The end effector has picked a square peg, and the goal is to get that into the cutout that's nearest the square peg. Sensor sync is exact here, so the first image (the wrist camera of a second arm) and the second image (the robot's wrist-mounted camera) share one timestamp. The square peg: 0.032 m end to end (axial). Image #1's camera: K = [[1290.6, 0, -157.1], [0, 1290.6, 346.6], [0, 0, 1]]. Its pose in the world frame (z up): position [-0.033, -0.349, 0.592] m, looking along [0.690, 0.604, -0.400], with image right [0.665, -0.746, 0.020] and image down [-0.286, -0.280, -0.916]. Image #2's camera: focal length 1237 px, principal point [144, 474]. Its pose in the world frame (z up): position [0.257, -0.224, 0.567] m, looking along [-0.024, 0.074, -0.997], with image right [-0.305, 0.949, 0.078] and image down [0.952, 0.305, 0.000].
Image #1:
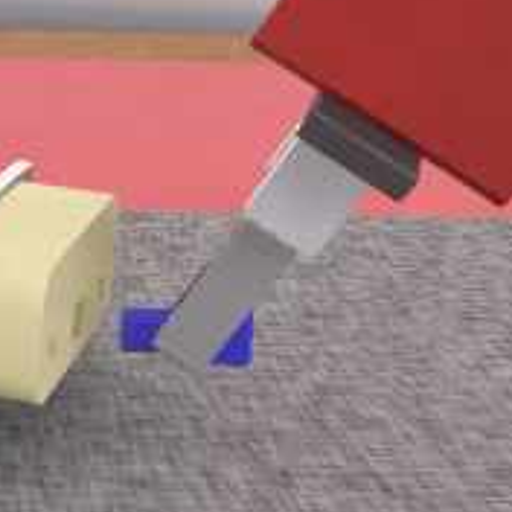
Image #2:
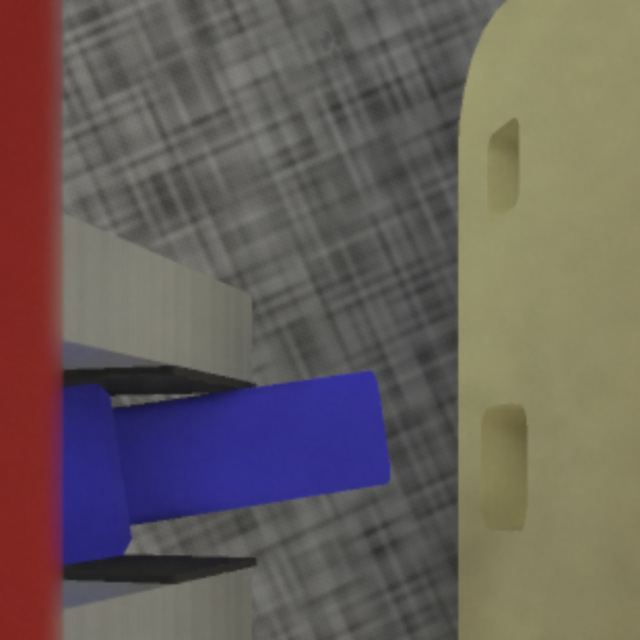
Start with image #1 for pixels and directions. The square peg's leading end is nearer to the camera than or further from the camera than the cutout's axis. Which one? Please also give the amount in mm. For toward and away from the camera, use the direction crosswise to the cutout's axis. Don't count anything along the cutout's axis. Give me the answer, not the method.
Nearer, 3 mm
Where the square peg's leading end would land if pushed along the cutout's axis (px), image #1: [75, 321]
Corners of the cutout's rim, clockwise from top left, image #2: [480, 408], [527, 401], [527, 533], [480, 527]
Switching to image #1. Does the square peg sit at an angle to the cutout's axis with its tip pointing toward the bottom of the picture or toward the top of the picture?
Down
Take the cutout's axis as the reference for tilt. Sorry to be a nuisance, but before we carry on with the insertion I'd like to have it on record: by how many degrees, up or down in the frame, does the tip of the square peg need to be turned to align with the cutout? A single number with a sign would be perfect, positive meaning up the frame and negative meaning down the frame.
+9°
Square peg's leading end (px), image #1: [121, 329]
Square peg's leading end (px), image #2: [363, 429]
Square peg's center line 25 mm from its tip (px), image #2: [70, 474]
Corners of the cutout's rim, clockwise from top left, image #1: [85, 292], [81, 330], [71, 344], [75, 306]
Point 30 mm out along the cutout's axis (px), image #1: [194, 338]
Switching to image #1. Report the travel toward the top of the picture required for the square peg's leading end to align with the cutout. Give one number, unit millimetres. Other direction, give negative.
1
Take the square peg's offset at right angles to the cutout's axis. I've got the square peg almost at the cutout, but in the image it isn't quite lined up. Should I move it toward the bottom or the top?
top
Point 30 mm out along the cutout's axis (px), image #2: [150, 467]
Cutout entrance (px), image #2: [502, 467]
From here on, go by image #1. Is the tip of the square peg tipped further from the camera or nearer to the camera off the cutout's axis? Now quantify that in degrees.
Nearer, 6 degrees
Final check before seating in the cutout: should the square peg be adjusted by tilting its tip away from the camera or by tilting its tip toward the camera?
It should be adjusted by tilting its tip 6° away from the camera.
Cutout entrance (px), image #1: [78, 318]
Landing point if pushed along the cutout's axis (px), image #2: [504, 429]
